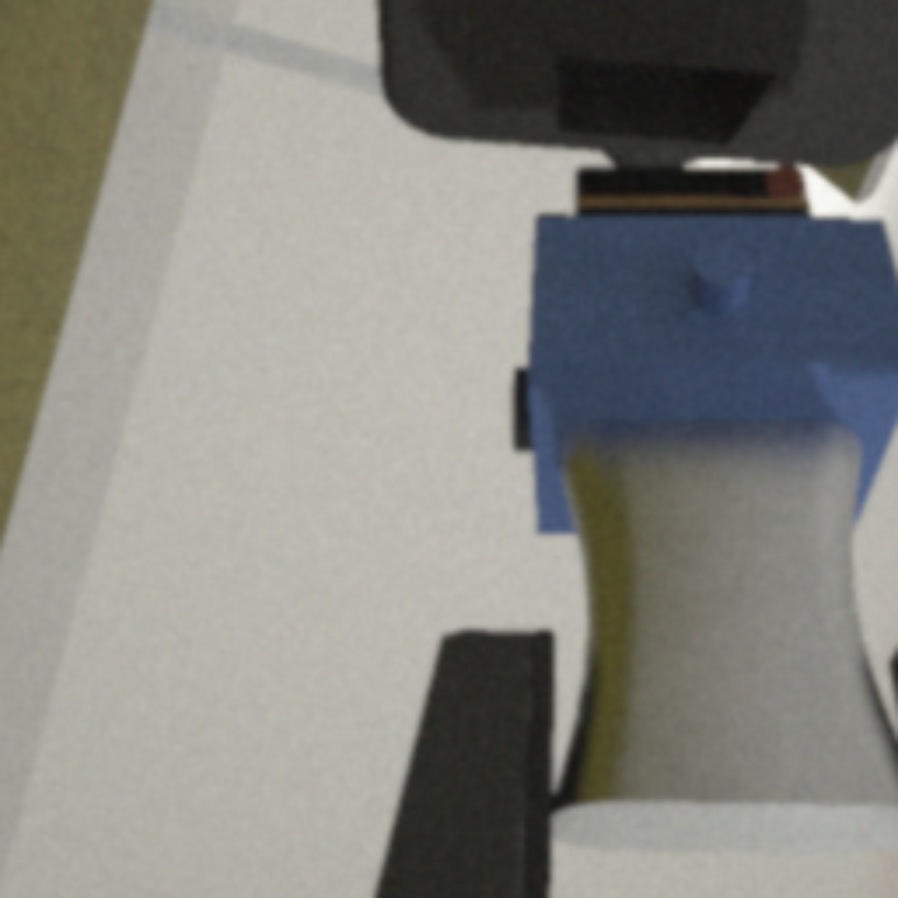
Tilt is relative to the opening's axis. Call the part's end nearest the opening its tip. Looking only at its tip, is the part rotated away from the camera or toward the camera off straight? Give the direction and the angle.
Away from the camera, 4°
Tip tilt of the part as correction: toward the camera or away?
As correction, the tip should be tilted 4° toward the camera.
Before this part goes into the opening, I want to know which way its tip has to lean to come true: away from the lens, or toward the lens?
Toward the lens
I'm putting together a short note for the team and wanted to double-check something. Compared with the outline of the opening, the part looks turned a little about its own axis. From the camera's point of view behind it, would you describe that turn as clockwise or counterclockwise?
Counterclockwise
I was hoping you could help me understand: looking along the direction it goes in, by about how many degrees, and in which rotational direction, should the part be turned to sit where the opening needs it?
6° clockwise
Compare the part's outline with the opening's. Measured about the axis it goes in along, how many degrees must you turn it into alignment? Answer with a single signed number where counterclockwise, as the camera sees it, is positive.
-6 degrees
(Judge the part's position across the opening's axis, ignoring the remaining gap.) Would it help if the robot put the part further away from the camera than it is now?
No
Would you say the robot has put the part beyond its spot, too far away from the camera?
Yes
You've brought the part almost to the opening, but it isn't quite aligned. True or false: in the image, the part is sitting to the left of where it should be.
False
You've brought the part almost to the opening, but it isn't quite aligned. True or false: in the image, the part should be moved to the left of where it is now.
True
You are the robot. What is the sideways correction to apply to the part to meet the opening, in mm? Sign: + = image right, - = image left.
-2.7 mm
